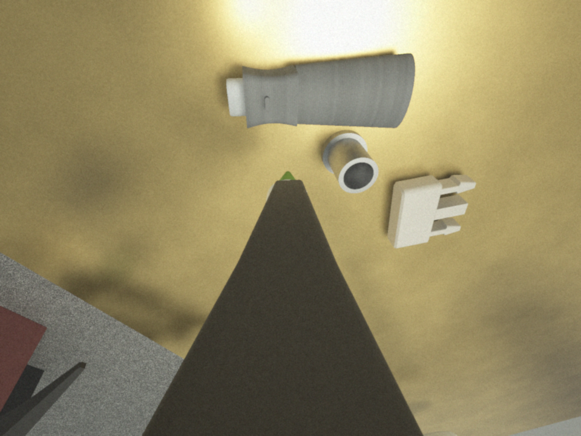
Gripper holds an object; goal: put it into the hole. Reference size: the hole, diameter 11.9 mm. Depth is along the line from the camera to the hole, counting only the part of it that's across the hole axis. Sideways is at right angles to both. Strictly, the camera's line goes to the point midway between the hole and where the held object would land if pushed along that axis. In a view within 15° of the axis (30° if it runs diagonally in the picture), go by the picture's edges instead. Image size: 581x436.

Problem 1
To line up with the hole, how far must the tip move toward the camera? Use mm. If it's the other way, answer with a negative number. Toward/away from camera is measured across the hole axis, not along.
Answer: -15.5
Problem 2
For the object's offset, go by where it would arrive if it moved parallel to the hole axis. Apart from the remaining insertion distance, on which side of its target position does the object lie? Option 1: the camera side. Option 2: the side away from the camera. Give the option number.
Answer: 1
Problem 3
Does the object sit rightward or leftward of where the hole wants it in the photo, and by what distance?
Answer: Leftward, 22.9 mm
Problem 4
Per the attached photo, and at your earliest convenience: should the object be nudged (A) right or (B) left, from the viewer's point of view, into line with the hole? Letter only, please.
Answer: A
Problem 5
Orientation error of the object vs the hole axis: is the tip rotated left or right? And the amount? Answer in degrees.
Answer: Right, 5 deg
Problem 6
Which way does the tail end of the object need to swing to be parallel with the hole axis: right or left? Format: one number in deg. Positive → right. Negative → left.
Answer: 5
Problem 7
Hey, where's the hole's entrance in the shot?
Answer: (358, 176)
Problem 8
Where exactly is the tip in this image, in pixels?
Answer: (287, 173)
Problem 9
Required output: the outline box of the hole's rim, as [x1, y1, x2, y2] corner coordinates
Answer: [343, 162, 373, 189]
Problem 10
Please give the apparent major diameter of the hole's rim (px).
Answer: 32 px
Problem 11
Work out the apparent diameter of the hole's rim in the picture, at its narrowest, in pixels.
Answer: 25 px
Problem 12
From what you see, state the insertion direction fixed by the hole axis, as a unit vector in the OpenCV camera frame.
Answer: [-0.14, -0.63, 0.77]
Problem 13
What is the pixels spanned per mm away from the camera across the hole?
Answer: 2.1
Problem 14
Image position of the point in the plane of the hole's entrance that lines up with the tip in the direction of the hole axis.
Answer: (287, 171)
